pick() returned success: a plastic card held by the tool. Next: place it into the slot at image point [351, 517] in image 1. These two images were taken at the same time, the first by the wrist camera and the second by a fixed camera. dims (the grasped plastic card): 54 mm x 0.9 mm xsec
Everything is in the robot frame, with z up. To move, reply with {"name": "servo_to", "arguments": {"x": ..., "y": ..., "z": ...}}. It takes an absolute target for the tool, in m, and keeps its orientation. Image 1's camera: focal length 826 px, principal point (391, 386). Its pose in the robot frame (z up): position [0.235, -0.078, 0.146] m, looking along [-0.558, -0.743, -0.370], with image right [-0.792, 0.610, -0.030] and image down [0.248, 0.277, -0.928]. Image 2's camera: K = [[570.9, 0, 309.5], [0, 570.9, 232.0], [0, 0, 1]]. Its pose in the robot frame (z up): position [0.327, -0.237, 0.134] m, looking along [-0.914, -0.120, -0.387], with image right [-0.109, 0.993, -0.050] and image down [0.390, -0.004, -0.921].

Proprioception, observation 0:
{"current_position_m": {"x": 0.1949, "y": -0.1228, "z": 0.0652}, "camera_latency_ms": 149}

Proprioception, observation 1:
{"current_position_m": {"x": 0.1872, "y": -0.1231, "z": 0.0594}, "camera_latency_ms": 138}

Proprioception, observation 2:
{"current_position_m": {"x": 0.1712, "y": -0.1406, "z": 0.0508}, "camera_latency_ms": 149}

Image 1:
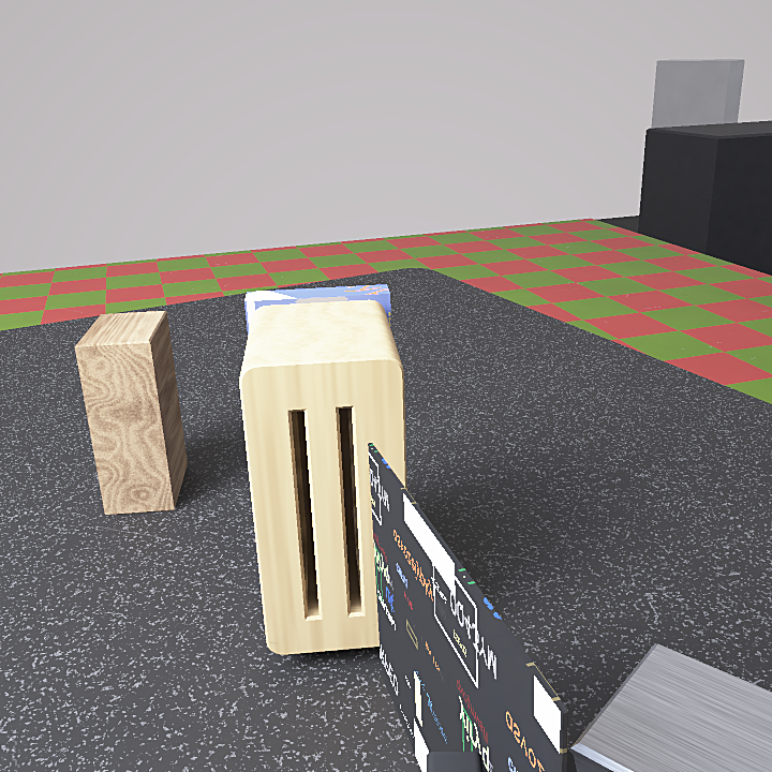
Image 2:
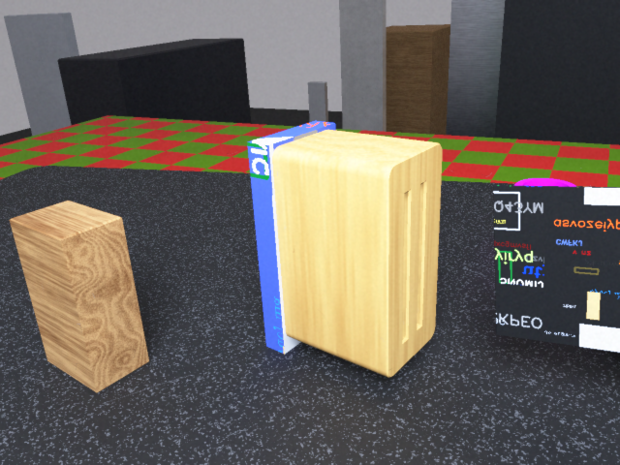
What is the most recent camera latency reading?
149 ms
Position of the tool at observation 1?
{"x": 0.1872, "y": -0.1231, "z": 0.0594}
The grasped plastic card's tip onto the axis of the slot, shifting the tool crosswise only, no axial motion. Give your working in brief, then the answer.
Now at {"x": 0.1712, "y": -0.1406, "z": 0.0508}
Move by {"x": 0.0036, "y": -0.0022, "z": -0.0031}
x: 0.1712 + 0.0036 = 0.1748
y: -0.1406 - 0.0022 = -0.1428
z: 0.0508 - 0.0031 = 0.0477
=> {"name": "servo_to", "arguments": {"x": 0.1748, "y": -0.1428, "z": 0.0477}}
